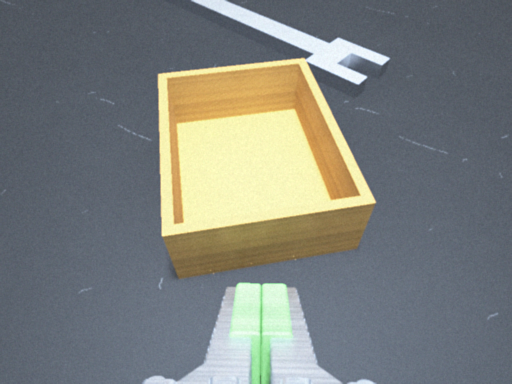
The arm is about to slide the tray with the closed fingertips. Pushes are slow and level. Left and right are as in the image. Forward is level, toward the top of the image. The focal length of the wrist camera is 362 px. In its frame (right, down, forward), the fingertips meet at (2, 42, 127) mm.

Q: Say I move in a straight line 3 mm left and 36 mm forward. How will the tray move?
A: It slides along with almost no turn.
